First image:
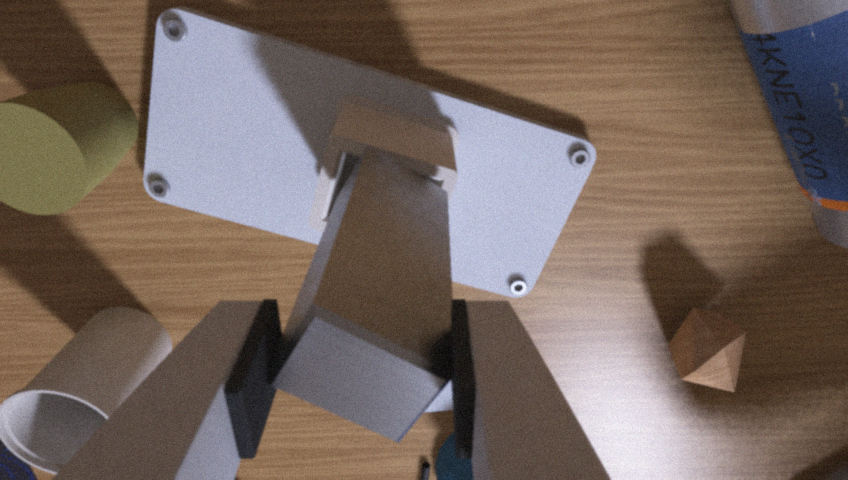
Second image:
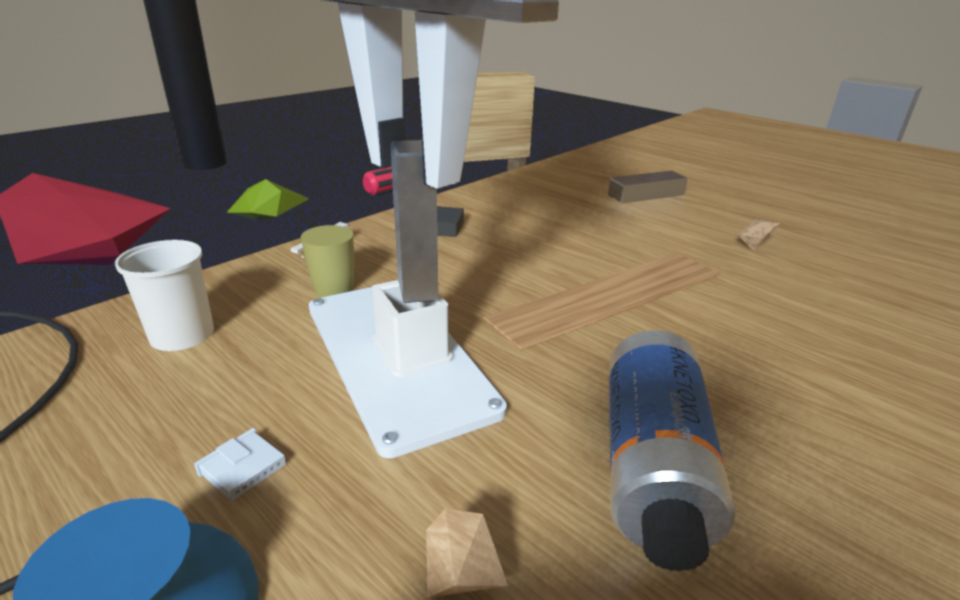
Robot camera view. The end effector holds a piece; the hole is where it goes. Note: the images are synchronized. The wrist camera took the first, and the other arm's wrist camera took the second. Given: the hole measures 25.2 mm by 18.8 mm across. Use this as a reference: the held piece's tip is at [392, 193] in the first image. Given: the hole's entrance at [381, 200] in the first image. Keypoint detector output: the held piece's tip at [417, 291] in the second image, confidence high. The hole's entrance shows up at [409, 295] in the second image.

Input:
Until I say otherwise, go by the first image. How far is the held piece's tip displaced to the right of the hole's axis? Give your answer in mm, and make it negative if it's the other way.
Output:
+2.4

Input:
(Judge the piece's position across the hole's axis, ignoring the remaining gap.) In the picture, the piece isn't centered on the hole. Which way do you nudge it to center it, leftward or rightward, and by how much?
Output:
Leftward, 2.4 mm

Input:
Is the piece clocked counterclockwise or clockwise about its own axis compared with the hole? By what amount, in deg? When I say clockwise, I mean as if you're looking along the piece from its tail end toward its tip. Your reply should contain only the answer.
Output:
14° clockwise

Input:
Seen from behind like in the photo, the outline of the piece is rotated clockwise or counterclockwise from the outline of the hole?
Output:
clockwise

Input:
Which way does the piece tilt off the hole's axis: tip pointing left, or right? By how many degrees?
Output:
1° right

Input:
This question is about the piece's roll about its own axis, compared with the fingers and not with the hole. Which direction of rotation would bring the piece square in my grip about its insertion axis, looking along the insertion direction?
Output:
Counterclockwise

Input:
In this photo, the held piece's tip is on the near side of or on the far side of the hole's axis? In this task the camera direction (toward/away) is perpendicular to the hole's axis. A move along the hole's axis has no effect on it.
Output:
near side

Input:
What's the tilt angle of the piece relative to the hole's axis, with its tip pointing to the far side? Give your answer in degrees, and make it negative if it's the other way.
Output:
+1

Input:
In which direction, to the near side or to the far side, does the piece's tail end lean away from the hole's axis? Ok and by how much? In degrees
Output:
1° to the near side
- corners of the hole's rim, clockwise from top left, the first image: [342, 153], [439, 182], [417, 243], [325, 218]
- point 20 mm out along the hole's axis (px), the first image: [375, 237]
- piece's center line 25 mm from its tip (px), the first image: [383, 239]
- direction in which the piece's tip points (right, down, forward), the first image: [0.02, -0.46, 0.89]
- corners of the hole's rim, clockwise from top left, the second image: [381, 287], [417, 280], [437, 303], [399, 312]
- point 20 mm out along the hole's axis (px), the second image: [407, 258]
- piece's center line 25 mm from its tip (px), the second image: [415, 243]
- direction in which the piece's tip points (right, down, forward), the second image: [-0.03, 0.87, 0.49]
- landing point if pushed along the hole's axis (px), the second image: [417, 295]
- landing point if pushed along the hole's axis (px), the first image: [392, 189]
